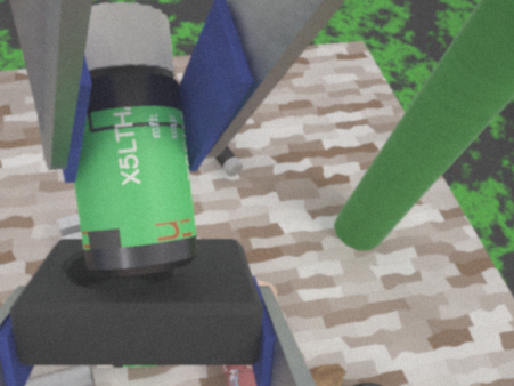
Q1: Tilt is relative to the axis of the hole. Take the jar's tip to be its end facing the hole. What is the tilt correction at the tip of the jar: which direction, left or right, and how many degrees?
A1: Left, 5°

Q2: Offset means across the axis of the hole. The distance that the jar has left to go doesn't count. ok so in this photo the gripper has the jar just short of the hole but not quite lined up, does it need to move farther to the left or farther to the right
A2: farther to the left

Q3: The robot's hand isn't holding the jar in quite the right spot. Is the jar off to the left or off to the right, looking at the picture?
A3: It's off to the right.

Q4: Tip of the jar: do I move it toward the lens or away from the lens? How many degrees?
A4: Away from the lens, 17°

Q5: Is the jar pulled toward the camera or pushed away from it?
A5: pulled

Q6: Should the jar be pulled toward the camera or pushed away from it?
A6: pushed

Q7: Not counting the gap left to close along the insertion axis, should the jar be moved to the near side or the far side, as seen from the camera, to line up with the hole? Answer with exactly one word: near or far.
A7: far
